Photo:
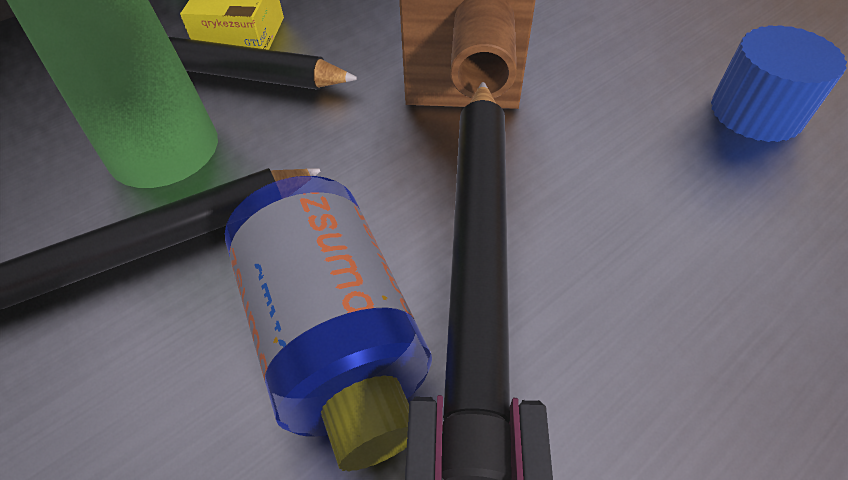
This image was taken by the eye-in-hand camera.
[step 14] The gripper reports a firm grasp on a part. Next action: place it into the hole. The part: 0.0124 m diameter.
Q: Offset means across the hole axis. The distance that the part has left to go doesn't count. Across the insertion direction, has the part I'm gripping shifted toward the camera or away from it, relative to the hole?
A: It has shifted away from the camera.
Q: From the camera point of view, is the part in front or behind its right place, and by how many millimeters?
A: Behind, 2 mm
